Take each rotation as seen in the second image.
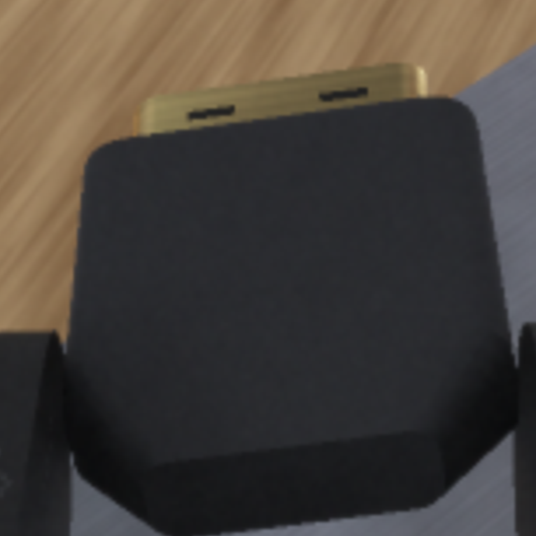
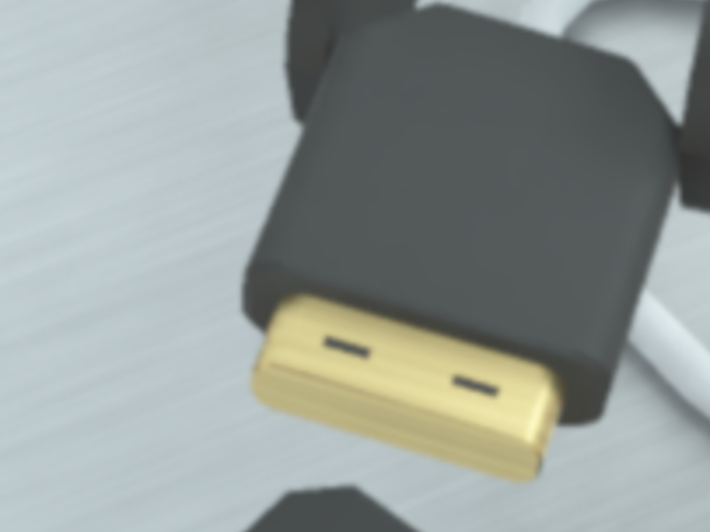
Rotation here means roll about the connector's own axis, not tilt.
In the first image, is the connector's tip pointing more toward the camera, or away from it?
Away

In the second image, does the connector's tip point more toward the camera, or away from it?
Toward

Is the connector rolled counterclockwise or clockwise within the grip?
Clockwise
